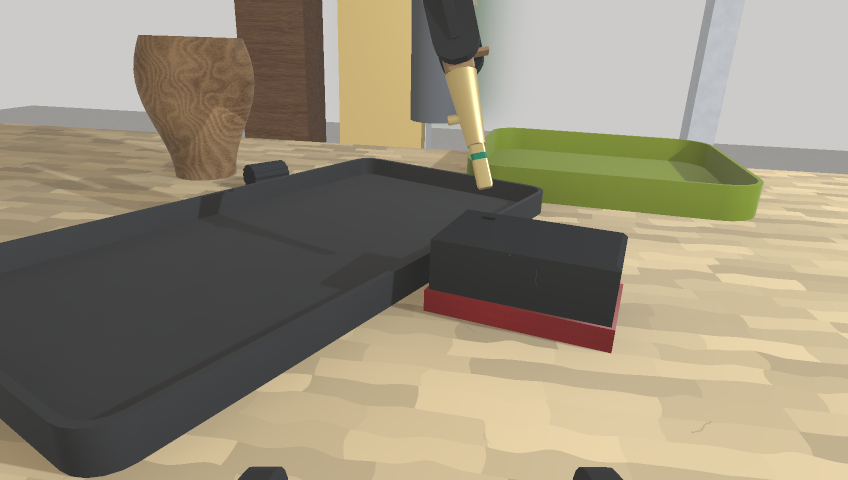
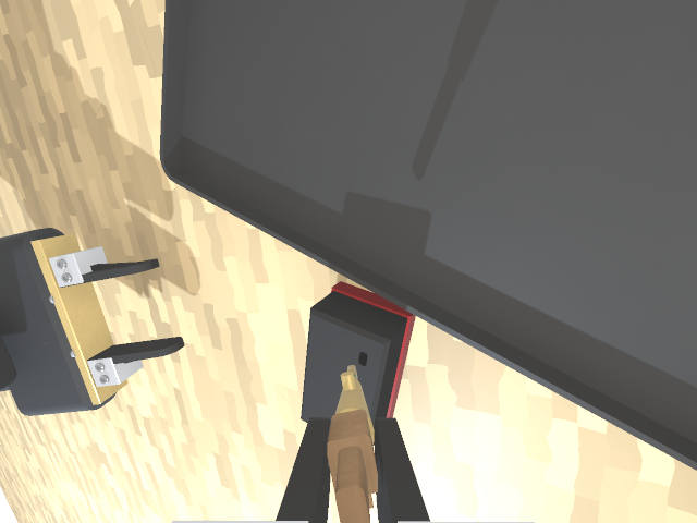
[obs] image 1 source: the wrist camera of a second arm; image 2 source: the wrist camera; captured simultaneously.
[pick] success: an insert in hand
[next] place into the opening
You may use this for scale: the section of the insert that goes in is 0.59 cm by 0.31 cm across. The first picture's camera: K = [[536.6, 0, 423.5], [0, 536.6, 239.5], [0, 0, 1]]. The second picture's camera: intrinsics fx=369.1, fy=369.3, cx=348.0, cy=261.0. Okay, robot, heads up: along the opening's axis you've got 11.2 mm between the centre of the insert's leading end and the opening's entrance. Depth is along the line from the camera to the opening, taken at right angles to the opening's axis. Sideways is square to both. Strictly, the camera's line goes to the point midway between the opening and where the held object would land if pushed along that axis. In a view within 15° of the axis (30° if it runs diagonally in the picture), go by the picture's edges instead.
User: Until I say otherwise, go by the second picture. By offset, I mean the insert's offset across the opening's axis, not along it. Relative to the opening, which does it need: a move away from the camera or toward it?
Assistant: away
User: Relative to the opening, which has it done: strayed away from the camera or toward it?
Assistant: toward
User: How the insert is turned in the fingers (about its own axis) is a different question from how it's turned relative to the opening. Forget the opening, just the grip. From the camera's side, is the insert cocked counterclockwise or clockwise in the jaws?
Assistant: counterclockwise
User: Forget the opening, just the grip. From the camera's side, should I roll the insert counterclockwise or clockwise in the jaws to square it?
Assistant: clockwise
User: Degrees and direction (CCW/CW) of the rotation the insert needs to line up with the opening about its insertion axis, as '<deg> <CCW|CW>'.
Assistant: 24 CW
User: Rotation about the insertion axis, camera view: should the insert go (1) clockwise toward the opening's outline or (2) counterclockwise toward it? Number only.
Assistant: 1
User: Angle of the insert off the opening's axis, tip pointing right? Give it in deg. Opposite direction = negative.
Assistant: -11
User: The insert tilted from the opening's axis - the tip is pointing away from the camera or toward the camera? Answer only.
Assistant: Away
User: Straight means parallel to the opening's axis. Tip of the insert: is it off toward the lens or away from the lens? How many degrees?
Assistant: Away from the lens, 32°
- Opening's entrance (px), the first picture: (487, 218)
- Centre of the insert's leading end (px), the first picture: (485, 188)
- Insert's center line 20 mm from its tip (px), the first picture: (474, 138)
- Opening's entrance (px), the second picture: (362, 359)
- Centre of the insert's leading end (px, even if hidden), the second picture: (352, 372)
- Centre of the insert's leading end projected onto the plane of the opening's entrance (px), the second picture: (365, 356)
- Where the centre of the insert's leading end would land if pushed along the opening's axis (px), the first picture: (483, 216)
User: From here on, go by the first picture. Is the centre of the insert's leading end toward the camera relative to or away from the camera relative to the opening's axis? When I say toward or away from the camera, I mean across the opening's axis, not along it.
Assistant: Away
